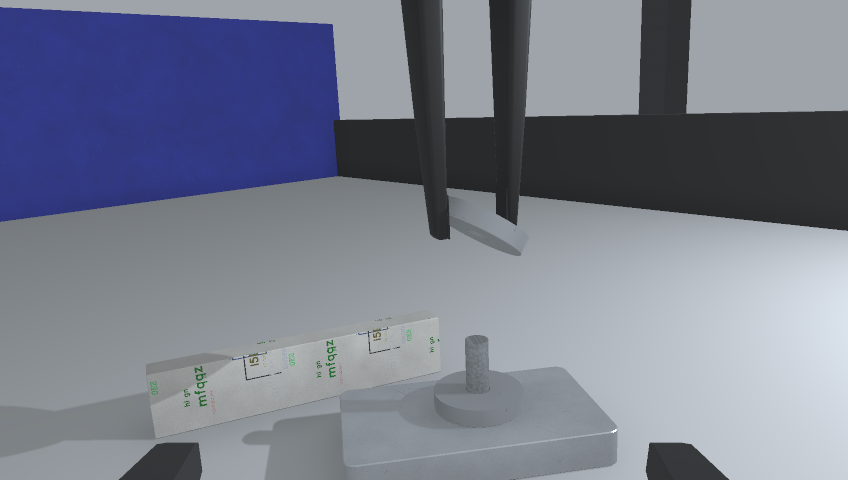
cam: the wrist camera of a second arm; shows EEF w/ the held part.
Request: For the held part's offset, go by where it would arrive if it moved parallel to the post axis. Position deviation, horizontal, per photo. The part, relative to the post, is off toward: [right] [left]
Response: Right

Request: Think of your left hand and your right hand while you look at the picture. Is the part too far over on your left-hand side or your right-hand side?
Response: It's too far over on the right-hand side.

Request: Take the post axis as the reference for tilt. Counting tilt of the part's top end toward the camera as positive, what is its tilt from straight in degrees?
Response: -21°

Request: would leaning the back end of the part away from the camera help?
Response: no

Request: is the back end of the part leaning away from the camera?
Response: yes

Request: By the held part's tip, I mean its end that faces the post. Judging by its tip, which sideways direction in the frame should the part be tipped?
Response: Right

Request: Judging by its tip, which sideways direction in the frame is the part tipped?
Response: Left
